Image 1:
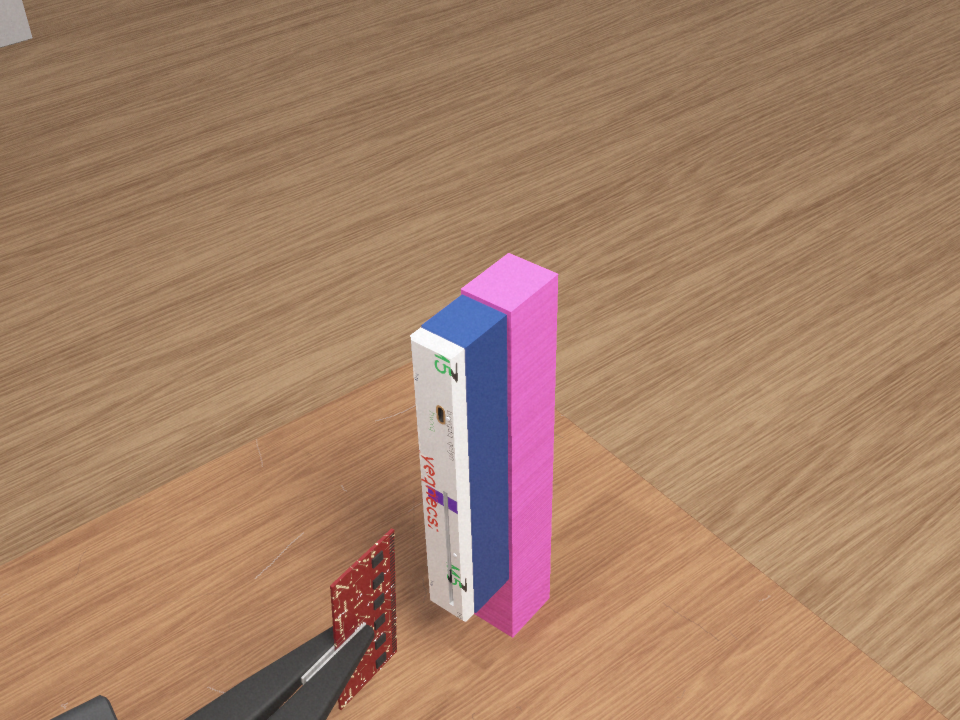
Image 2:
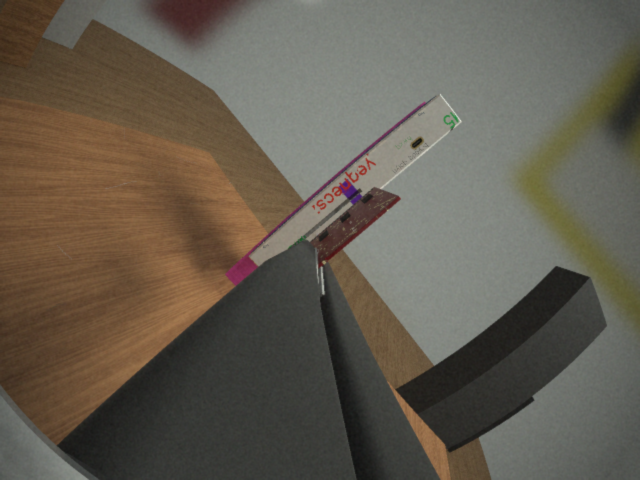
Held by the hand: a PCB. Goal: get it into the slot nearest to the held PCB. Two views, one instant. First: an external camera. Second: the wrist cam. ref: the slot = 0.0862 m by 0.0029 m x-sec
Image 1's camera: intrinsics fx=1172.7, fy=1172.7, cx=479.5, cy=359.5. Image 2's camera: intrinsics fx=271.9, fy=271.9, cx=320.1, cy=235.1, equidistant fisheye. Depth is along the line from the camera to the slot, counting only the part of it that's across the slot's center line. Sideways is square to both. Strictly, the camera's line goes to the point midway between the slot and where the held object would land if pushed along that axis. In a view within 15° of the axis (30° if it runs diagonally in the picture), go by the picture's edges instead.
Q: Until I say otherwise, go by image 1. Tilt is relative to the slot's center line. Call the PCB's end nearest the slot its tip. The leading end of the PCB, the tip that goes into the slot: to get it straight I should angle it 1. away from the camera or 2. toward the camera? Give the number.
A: 2
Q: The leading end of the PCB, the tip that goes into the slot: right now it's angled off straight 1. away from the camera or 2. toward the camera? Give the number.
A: 1
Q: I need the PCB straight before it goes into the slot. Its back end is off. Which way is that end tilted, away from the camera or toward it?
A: Toward the camera.
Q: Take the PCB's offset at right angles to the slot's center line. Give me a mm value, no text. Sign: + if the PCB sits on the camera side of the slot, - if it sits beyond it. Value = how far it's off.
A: 6.3
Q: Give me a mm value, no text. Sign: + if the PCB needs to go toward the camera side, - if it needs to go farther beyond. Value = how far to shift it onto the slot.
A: -6.3
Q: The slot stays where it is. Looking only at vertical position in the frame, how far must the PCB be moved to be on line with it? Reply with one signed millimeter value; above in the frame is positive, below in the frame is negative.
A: -3.6 mm
